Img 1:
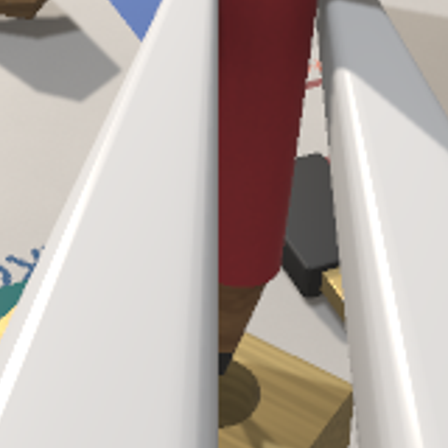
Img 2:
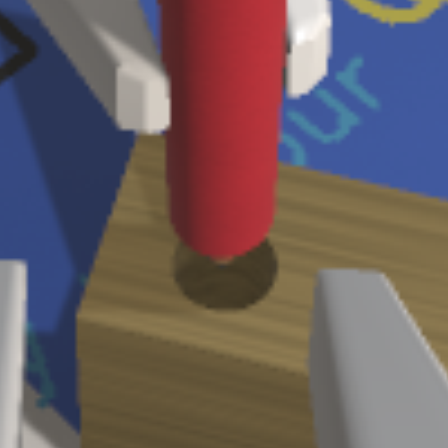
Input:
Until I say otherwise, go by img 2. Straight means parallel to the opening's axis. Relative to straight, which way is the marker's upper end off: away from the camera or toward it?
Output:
Its upper end is off toward the camera.

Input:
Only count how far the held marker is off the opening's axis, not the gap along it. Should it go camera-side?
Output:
No.
